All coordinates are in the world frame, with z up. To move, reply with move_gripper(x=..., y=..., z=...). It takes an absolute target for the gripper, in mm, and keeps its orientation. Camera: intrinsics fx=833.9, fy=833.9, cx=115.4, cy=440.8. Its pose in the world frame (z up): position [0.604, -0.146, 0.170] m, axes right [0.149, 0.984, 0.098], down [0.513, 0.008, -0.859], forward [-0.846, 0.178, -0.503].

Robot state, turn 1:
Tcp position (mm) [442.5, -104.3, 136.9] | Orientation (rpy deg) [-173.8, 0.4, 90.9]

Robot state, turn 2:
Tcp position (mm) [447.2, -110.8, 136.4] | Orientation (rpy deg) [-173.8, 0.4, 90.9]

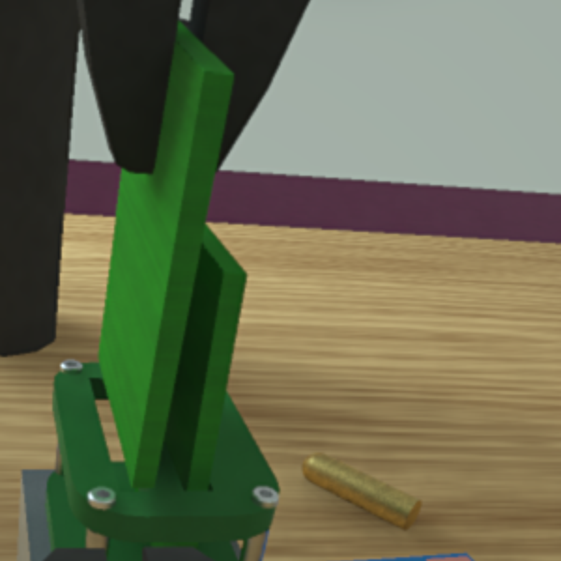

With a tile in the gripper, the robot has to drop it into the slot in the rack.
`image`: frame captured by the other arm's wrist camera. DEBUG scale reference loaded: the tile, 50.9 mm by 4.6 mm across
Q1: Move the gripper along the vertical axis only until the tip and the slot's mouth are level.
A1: move_gripper(x=447.2, y=-110.8, z=130.2)

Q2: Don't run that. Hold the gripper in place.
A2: move_gripper(x=447.2, y=-110.8, z=136.4)

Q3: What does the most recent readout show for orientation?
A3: [-173.8, 0.4, 90.9]
